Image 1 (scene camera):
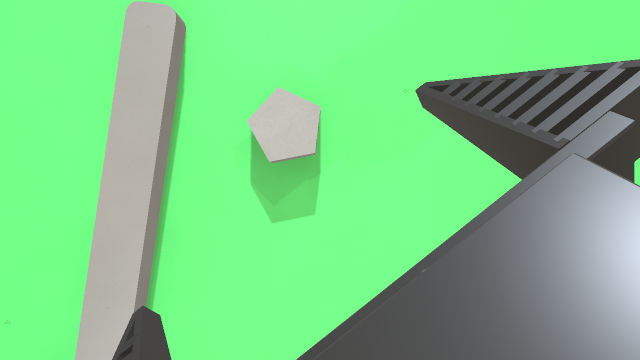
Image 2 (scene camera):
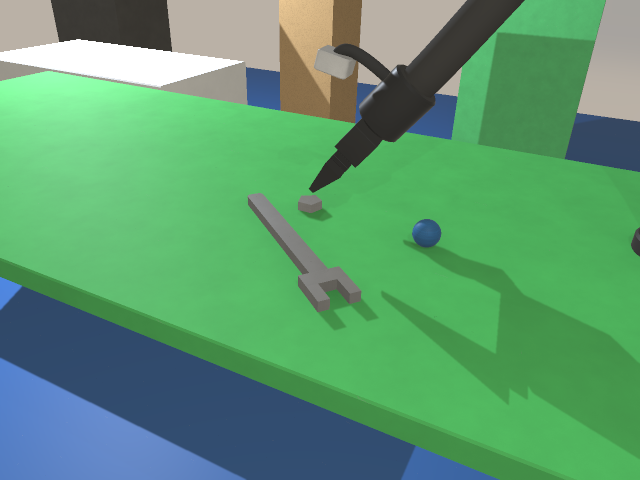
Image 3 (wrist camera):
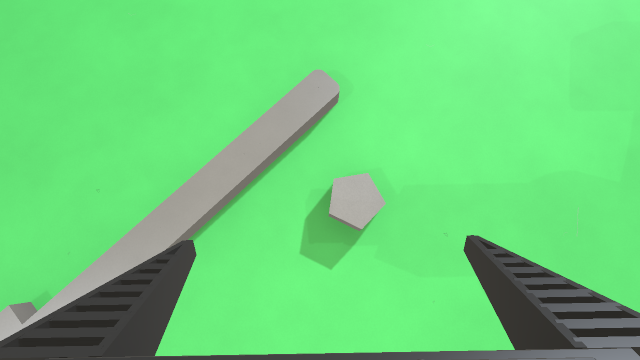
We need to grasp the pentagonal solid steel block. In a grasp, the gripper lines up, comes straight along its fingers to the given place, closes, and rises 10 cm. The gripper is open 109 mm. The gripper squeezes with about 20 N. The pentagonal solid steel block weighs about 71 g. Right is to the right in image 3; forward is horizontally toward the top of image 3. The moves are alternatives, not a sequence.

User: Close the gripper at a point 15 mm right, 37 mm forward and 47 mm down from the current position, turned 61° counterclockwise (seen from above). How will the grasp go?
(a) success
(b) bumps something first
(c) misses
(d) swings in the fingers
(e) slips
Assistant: e

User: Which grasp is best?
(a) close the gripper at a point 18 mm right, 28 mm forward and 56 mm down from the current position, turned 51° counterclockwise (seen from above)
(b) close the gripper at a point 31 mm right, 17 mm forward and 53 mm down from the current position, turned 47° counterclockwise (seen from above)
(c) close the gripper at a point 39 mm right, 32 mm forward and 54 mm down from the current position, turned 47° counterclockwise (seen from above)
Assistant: (a)

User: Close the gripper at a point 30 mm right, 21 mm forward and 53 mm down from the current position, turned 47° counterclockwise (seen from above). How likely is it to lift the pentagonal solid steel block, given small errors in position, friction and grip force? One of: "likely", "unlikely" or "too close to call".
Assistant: too close to call
